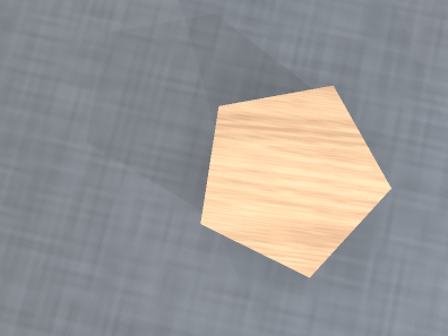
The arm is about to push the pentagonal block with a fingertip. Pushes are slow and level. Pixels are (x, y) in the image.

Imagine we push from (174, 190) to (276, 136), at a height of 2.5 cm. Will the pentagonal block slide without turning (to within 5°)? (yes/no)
no
